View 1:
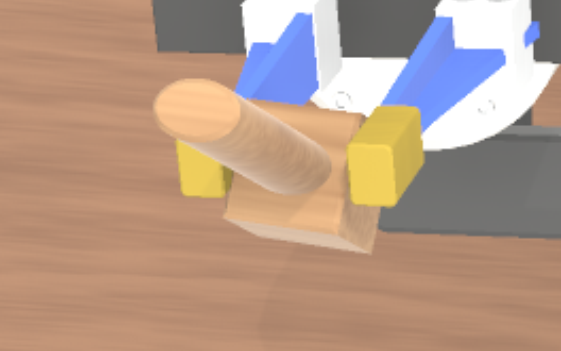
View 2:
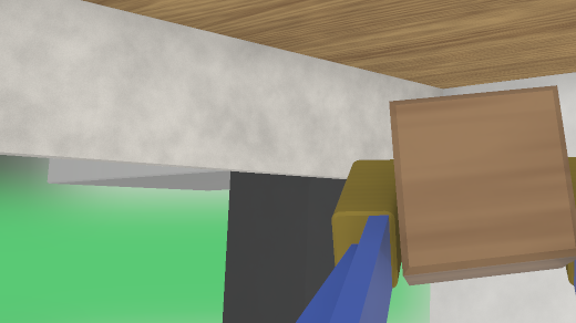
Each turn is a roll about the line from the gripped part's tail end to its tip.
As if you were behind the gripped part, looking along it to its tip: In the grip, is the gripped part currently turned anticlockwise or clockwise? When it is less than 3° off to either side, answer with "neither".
Anticlockwise
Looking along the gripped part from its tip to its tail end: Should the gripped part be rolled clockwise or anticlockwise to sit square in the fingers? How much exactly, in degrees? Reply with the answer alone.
6° anticlockwise
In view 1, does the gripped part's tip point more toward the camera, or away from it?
Toward
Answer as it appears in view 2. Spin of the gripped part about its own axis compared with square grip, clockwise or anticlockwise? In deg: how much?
6° anticlockwise
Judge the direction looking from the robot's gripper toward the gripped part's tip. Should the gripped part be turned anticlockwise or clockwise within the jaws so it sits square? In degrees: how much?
6° clockwise
